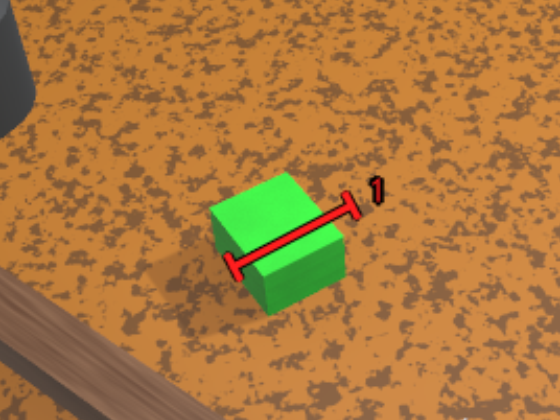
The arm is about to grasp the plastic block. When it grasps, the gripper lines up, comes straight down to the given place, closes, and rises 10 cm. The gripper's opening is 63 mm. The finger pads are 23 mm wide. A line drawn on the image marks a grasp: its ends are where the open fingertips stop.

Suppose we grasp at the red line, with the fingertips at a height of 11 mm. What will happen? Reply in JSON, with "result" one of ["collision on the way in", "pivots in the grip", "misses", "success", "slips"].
{"result": "success"}
